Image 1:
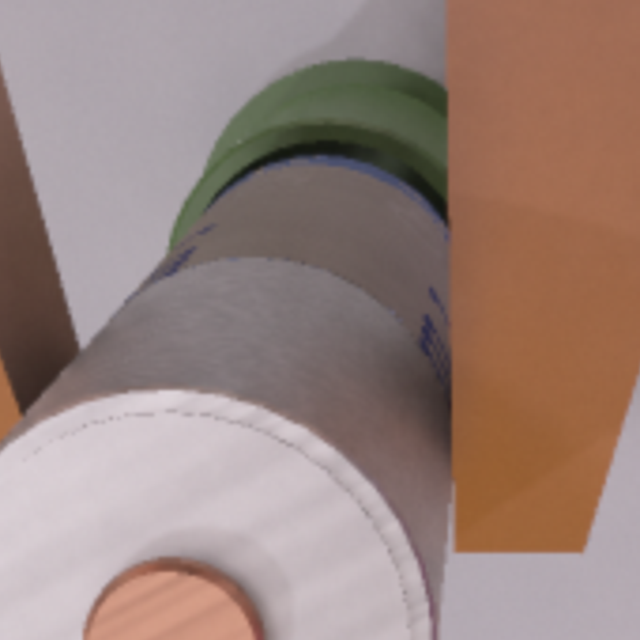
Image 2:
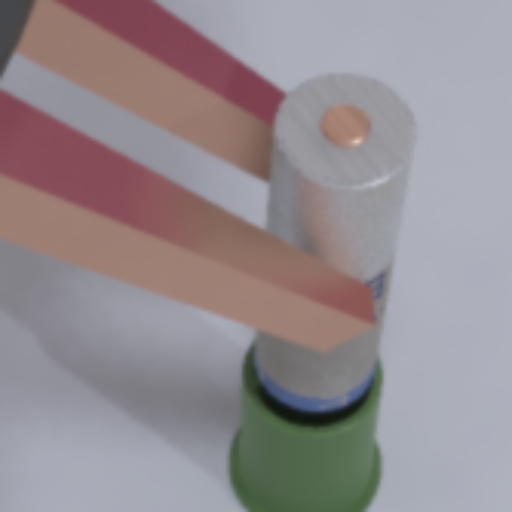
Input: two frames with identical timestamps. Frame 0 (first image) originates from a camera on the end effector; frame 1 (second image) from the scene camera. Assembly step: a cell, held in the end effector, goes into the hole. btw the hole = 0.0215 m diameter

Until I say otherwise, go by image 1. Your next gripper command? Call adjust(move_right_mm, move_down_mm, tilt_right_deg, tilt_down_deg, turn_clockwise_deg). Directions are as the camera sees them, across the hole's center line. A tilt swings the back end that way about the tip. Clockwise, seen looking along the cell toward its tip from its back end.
adjust(0.1, -0.2, 1, -1, 0)
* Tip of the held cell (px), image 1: (322, 303)
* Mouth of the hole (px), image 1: (329, 288)
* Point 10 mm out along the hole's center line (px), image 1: (318, 312)
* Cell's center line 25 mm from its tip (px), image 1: (288, 384)
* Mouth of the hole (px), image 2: (312, 373)
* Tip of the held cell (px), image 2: (314, 358)
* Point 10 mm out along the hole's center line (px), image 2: (314, 344)
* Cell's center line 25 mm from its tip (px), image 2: (324, 284)
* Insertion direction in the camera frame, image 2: [0.02, 0.53, 0.85]
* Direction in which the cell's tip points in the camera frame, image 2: [-0.01, 0.52, 0.85]
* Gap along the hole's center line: 5 mm
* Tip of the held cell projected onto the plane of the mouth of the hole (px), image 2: (313, 373)
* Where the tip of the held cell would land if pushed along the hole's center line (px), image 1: (328, 291)

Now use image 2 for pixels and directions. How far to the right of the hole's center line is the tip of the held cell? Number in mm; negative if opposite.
0
